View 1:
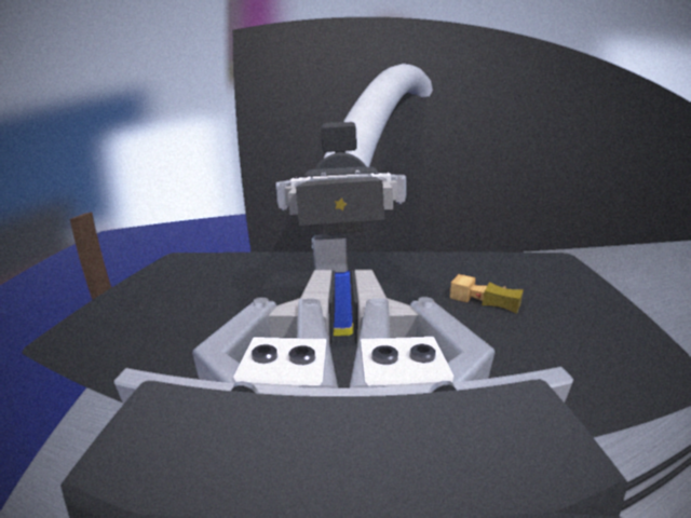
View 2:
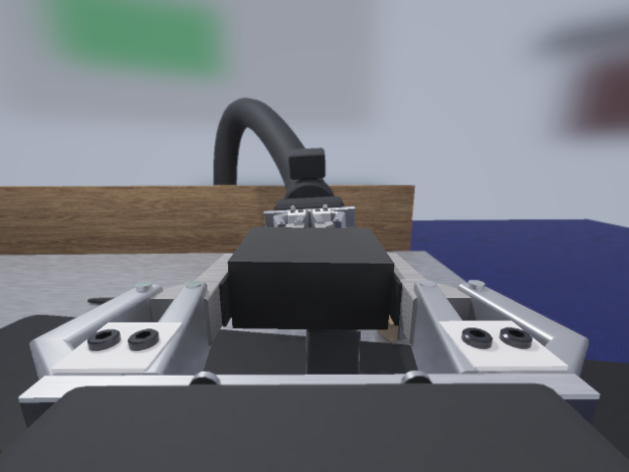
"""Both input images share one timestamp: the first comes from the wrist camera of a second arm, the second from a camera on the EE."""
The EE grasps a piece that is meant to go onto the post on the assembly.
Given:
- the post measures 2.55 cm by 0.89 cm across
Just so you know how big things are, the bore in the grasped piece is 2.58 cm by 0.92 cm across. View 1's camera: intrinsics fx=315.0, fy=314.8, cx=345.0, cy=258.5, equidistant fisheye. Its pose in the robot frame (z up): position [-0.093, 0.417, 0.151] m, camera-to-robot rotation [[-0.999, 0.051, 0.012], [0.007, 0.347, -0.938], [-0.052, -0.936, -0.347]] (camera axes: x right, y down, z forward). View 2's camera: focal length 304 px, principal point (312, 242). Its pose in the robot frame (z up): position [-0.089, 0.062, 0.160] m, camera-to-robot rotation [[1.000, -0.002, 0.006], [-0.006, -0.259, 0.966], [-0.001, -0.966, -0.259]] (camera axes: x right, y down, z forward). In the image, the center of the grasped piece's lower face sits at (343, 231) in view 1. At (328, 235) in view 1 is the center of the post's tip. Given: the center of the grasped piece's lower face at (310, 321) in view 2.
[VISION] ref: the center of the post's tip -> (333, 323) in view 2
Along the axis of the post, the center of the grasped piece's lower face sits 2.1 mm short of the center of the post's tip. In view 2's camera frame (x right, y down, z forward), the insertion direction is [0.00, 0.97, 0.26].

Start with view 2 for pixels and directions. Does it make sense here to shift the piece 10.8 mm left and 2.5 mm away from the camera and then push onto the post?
No. That move goes the wrong way. Swing the piece's back end 2.4° away from the camera, pivoting on its leading end. Move the piece 10.8 mm right and 2.5 mm away from the camera. Then guide it straight on.
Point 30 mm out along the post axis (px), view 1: (326, 195)
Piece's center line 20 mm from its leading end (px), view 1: (341, 204)
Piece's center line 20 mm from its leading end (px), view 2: (310, 281)
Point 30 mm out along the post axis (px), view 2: (334, 262)
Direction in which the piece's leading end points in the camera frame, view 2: [-0.02, 0.95, 0.30]
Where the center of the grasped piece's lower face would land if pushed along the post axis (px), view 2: (310, 325)
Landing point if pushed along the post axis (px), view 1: (343, 233)

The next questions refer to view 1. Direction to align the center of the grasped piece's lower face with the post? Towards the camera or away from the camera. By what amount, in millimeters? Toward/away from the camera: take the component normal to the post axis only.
1.7 mm towards

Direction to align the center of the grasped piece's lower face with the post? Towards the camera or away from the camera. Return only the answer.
Towards
